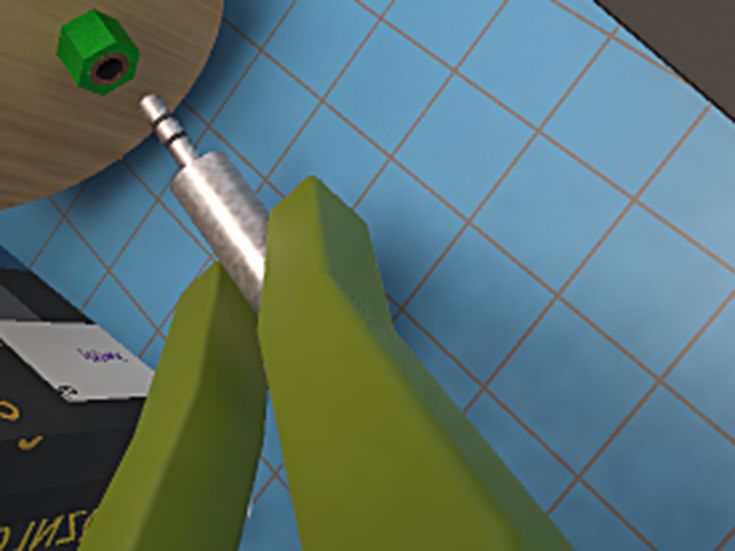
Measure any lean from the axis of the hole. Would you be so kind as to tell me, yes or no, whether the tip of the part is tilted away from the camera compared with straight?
No

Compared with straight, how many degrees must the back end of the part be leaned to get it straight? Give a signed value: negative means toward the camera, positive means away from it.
-11°

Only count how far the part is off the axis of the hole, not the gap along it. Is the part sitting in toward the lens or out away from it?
out

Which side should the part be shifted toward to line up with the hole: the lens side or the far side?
the lens side

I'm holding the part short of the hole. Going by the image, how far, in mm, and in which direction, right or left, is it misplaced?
1.9 mm, right

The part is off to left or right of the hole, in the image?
Right
